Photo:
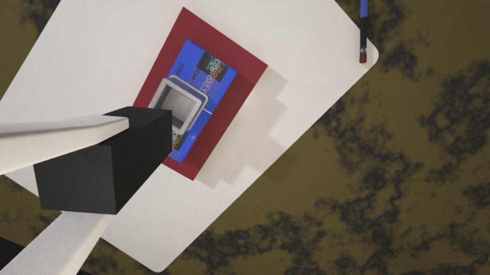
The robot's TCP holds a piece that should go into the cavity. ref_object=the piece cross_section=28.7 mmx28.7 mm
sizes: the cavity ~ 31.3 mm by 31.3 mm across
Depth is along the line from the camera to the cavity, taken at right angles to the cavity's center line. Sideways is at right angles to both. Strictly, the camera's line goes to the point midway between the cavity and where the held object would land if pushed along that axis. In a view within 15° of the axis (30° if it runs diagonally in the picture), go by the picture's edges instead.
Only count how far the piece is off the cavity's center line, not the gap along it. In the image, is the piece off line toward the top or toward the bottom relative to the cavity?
Toward the bottom
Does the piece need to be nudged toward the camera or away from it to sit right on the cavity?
Away from it
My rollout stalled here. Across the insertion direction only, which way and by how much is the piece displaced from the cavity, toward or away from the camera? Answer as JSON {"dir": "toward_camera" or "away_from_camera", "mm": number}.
{"dir": "toward_camera", "mm": 4}
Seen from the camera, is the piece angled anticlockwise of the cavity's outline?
Yes
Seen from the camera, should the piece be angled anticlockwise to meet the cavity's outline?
No
